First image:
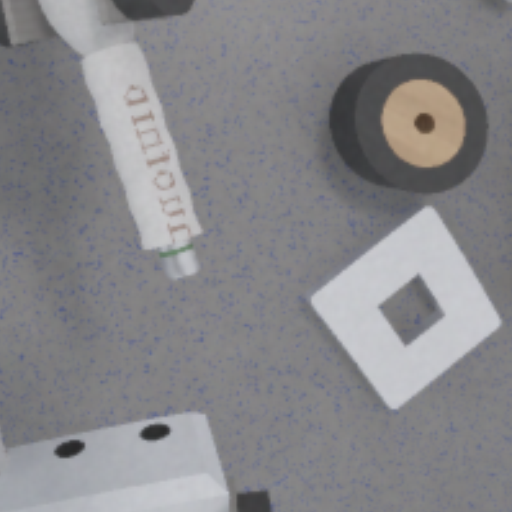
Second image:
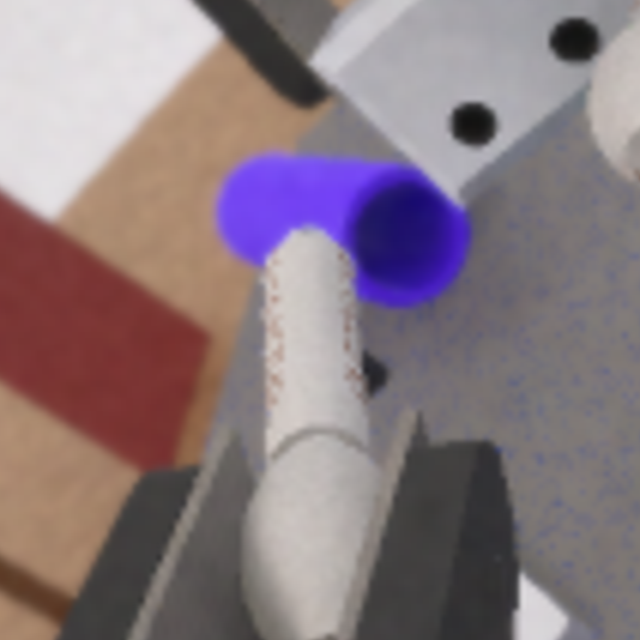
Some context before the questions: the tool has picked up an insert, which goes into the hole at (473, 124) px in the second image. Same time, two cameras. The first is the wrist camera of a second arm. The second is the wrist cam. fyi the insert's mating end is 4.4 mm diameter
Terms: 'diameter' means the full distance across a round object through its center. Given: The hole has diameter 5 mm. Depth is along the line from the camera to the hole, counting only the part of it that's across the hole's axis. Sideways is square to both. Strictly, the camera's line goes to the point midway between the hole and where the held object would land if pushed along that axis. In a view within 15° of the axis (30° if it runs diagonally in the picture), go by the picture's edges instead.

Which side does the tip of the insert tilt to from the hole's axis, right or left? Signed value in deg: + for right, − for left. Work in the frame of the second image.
-14

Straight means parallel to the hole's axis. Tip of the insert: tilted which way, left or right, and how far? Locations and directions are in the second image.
14° to the left
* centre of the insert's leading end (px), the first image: [183, 274]
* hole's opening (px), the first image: [155, 432]
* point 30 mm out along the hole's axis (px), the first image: [121, 250]
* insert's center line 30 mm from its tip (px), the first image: [110, 56]
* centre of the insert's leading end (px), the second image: [307, 246]
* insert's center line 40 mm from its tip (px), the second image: [326, 553]
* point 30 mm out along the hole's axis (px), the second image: [422, 268]
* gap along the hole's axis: 27.6 mm
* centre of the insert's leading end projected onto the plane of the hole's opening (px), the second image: [370, 117]
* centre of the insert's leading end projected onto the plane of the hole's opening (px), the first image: [208, 449]

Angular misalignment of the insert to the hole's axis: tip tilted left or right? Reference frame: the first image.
right

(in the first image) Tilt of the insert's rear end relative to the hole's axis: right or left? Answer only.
left
